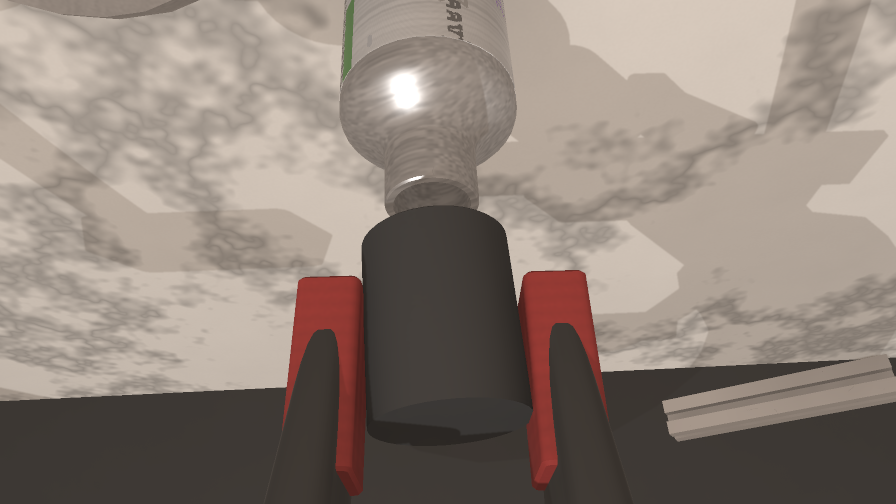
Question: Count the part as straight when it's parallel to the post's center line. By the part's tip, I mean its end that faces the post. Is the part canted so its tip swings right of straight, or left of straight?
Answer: Left

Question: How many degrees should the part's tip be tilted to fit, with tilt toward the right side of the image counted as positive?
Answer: 2.6°

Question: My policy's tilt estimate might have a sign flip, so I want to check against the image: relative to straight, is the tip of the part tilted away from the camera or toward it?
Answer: The tip is tilted toward the camera.

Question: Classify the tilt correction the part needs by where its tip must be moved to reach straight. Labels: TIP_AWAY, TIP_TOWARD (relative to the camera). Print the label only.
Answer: TIP_AWAY

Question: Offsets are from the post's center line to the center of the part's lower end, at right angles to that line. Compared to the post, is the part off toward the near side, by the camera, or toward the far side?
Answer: Toward the near side, 5 mm.

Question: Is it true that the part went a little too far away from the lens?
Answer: No
